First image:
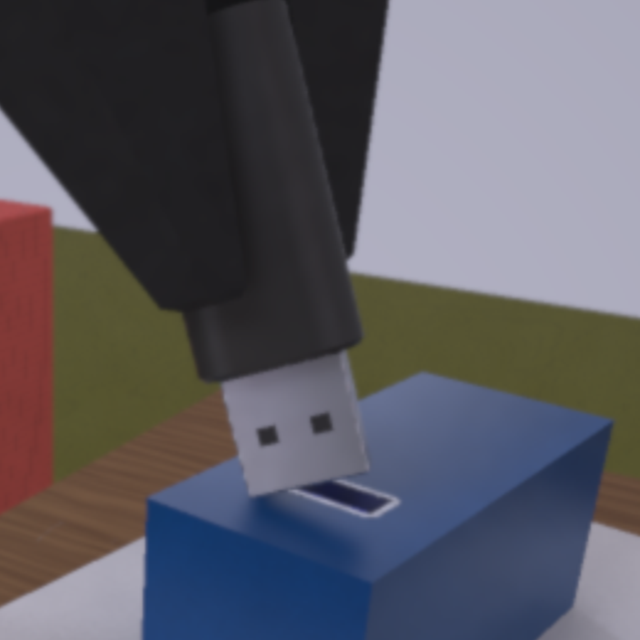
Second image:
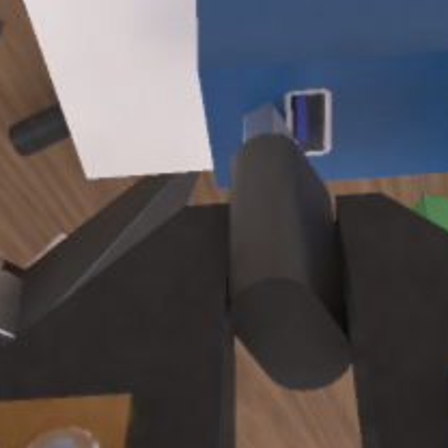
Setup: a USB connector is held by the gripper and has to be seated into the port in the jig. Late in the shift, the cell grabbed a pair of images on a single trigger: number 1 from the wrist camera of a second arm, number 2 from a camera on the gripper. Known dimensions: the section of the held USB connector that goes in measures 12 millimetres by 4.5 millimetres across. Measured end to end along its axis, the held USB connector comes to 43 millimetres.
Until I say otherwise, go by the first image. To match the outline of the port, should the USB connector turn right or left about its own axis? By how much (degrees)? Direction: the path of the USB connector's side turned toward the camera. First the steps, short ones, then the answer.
Across its tip, its midline runs from x=252, y=494 to x=371, y=468
Matched to the port, that would run from x=263, y=487 to x=362, y=475
So it's rolled about 27° right
Answer: left, 27°
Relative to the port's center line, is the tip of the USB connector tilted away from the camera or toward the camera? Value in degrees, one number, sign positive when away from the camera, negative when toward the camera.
-12
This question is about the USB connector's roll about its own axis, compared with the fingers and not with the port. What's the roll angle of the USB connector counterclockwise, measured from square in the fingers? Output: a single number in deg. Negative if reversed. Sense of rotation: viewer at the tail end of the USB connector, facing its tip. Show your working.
Across its tip, its midline runs from x=252, y=494 to x=371, y=468
Square in the fingers, that would run from x=263, y=487 to x=362, y=475
So it's rolled about 27° counterclockwise
Answer: 27
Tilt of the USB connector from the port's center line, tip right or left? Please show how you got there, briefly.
Tip at x=311, y=481
30 mm back along its center line: x=235, y=176
If it were straight, that would be at x=343, y=166
The difference has a component of 110.2 px left
At about 11.08 px/mm, that's 110.2 / 11.08 = 9.9 mm
Its tail end leans asin(9.9 / 30) = 19° that way, so its tip points right
Answer: right
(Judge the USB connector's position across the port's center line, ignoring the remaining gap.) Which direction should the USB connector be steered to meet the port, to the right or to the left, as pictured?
It should be steered to the right.
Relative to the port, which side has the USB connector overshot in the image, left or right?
Left
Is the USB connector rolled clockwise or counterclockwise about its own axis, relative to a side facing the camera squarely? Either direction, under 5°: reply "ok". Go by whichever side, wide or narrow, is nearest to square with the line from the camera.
clockwise
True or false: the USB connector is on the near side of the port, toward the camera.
True
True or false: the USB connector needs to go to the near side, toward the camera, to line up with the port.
False
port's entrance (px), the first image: x=329, y=490
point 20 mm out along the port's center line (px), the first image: x=350, y=297
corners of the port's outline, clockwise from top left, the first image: x=266, y=480, x=292, y=467, x=393, y=500, x=369, y=515
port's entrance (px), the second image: x=308, y=123
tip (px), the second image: x=278, y=141
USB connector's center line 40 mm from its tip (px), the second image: x=289, y=316
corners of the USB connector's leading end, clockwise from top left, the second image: x=242, y=115, x=270, y=99, x=313, y=166, x=286, y=180
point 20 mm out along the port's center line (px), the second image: x=318, y=241
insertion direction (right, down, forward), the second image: [-0.04, -0.88, 0.48]
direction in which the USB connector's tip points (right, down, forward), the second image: [-0.01, -0.63, 0.78]
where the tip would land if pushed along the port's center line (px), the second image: x=277, y=128
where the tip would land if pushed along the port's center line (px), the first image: x=308, y=504
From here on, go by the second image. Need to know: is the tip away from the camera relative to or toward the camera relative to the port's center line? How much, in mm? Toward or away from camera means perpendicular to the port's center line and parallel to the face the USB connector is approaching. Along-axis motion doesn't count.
away, 0.3 mm
